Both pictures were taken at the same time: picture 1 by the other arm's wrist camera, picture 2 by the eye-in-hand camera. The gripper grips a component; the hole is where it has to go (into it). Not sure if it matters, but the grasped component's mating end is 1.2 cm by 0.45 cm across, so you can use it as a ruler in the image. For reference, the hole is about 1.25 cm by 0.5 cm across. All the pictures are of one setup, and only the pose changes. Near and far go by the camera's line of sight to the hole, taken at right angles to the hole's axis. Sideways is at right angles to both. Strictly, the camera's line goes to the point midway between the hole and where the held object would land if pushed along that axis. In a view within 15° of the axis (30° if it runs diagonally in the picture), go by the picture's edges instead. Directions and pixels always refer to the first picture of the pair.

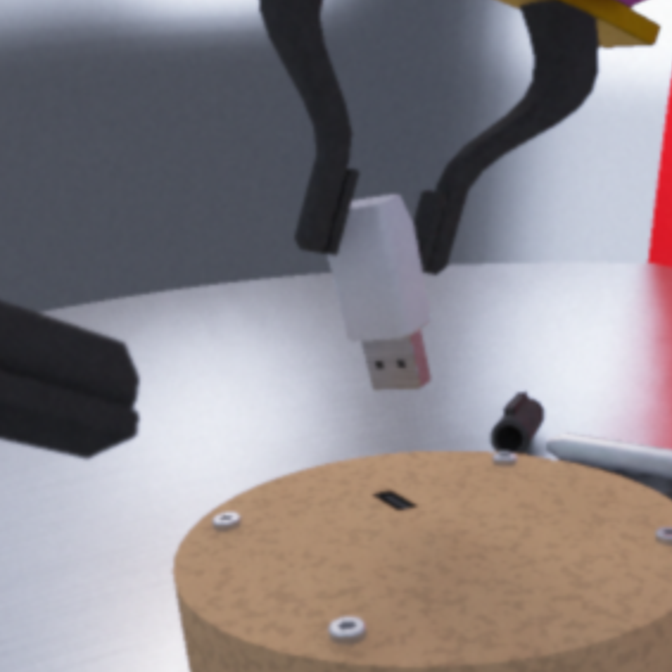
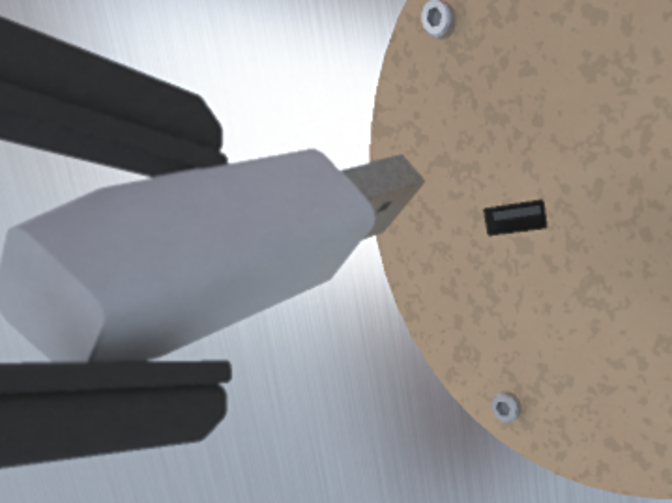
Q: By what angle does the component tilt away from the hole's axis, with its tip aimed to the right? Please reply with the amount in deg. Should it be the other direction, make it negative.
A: 13
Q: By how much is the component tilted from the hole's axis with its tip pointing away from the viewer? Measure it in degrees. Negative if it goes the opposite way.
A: 7
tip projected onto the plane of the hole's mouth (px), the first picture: (401, 492)

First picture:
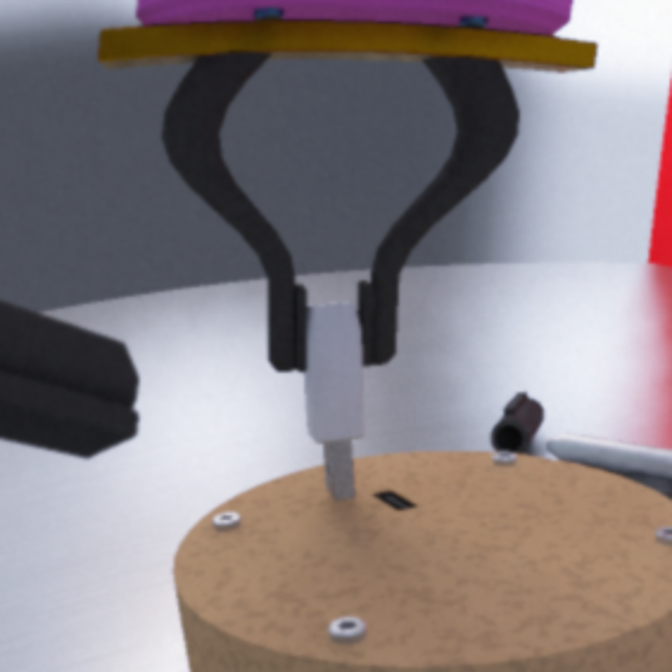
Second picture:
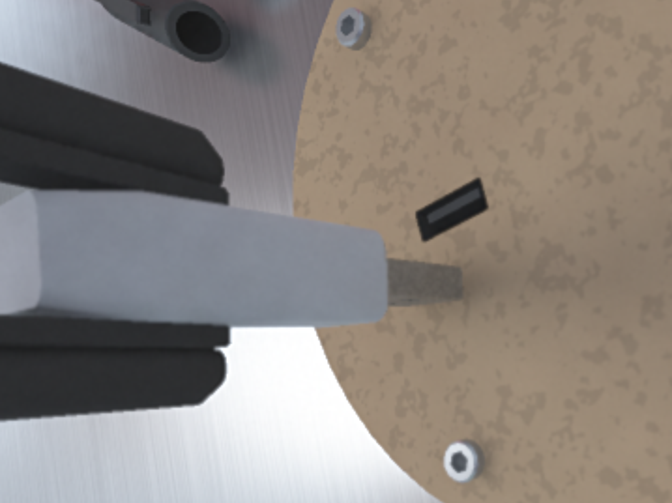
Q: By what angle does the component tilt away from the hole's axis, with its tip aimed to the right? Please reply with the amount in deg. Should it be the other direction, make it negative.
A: 3
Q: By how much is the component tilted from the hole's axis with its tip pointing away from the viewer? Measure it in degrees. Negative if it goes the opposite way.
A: -7
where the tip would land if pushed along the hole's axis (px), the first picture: (341, 504)
